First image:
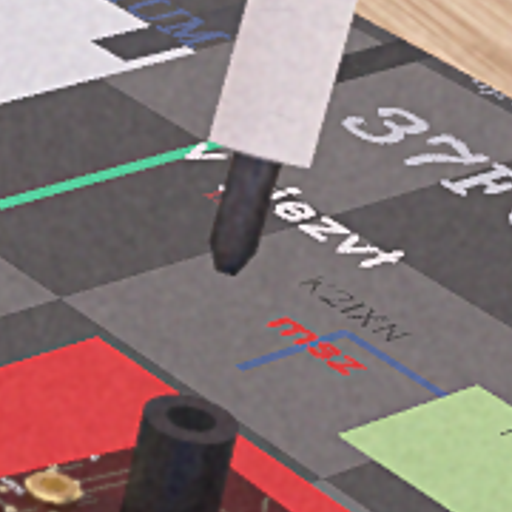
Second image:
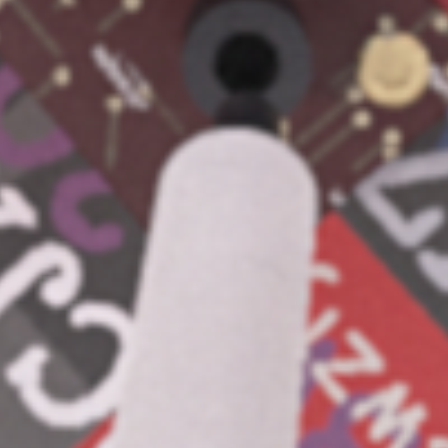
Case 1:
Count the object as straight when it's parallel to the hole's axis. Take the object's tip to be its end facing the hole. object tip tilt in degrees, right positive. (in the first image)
-3

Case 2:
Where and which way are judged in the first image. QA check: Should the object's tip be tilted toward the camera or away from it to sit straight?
The tip should be tilted 19° away from the camera.

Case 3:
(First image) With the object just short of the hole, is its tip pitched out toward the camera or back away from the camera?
Out toward the camera

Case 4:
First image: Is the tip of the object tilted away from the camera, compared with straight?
No
